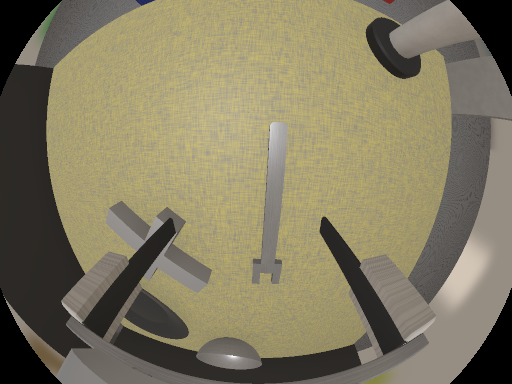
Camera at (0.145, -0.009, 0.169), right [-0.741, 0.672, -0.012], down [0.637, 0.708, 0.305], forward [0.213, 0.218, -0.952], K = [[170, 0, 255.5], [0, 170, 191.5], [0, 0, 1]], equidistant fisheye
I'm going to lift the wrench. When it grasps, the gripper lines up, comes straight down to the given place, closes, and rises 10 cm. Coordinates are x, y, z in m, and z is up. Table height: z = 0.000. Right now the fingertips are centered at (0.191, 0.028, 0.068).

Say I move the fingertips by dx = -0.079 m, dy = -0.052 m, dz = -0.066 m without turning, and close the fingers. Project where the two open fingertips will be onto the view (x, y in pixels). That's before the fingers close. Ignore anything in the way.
(219, 107) and (325, 108)

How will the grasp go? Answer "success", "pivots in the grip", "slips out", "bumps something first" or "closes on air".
closes on air
